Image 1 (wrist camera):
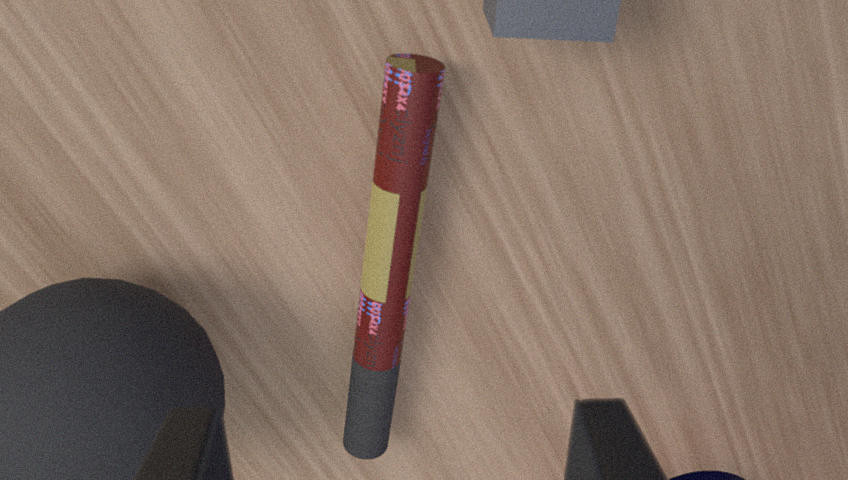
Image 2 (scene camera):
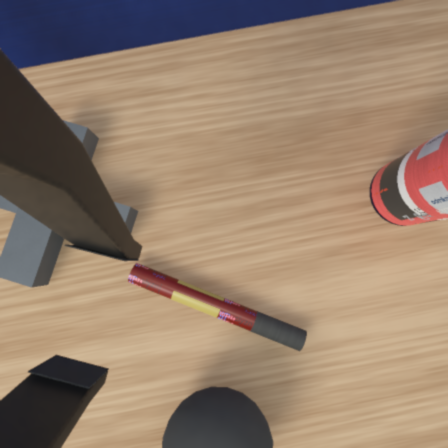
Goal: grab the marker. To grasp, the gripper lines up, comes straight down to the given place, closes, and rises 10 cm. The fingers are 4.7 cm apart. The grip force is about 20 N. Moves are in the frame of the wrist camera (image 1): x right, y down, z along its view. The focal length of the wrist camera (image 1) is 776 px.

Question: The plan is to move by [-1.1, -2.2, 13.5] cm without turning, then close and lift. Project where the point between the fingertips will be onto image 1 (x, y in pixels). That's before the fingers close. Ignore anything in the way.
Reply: [379, 270]

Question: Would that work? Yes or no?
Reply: Yes

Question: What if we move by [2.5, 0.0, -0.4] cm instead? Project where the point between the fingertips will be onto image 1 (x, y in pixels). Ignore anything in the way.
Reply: [586, 473]

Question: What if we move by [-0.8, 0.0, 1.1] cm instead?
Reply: [348, 444]

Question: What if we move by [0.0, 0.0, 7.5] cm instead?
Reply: [410, 373]

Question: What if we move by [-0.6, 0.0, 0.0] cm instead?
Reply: [356, 465]

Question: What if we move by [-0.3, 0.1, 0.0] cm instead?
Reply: [377, 472]

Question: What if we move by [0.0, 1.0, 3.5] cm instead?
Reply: [406, 462]
